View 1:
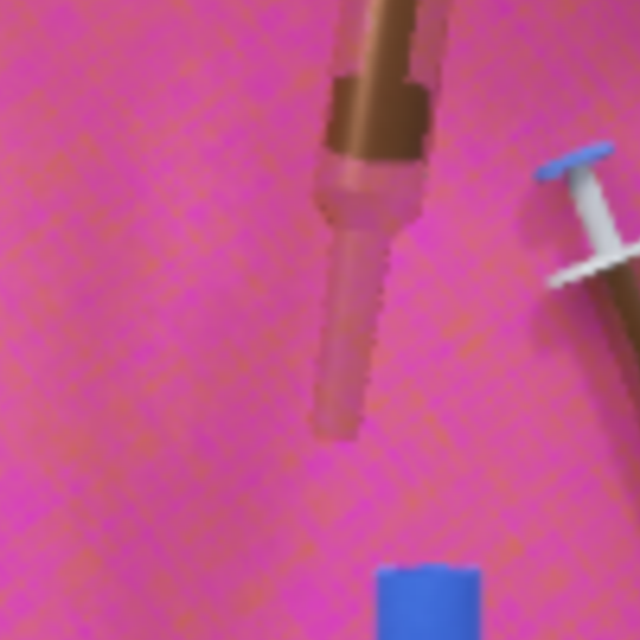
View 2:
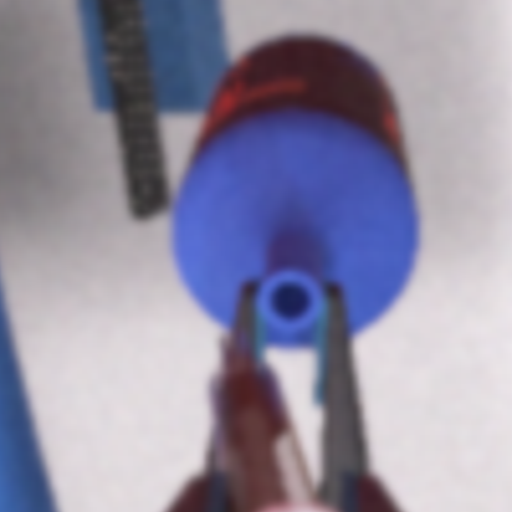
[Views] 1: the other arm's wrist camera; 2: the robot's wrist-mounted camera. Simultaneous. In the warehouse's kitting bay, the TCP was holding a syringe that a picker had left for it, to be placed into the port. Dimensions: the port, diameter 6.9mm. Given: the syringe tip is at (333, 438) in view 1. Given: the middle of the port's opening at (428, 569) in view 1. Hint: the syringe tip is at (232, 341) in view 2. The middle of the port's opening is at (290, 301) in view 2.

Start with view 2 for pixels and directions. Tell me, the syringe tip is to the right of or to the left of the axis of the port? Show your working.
Tip at (232, 341), port at (290, 301)
Gap along the axis ≈ 11.9 mm
Pushed straight in, it lands at (237, 311)
Its miss has a component of 51.2 px to the left
Scale that way ≈ 6.34 px/mm
Offset = 51.2 / 6.34 = 8.1 mm
Final answer: Left
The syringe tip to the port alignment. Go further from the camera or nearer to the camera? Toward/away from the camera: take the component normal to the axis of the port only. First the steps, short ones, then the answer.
View 2: tip at (232, 341), port at (290, 301)
View 1: tip at (333, 438), port at (428, 569)
Let g be the gap along the axis, d the offset away from view 2's camera, and s the offset to the right in view 2
s ≈ -8.1 mm
In view 2 it looks 6.7 mm out along the axis: 0.37 g + 0.93 d + 0.05 s = 6.7
In view 1 it looks 11.7 mm out along the axis: 1.0 g - 0.09 d - 0.01 s = 11.7
Solving: g = 11.9 mm, d = 2.9 mm
Final answer: Nearer
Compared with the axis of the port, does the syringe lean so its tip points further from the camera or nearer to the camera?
Further
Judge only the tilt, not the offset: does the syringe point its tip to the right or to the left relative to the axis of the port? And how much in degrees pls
Left, 8°
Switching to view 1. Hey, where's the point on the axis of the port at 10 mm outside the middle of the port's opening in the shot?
(427, 458)
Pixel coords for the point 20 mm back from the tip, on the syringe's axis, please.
(364, 219)
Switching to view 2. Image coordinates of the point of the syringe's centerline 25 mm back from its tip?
(246, 400)
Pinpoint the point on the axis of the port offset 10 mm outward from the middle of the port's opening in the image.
(288, 325)
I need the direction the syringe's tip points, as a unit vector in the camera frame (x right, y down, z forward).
[-0.13, -0.29, 0.95]
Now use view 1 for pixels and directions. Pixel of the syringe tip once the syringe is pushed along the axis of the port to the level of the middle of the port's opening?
(335, 572)
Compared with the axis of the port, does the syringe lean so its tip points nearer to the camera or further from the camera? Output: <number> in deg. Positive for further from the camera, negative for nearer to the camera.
-5
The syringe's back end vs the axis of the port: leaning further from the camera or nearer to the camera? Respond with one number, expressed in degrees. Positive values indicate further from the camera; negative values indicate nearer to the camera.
5
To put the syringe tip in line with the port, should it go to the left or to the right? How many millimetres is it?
Right, 8.4 mm
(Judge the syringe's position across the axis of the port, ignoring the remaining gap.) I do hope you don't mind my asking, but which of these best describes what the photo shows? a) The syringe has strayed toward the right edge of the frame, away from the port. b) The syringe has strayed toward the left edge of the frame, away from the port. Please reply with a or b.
b
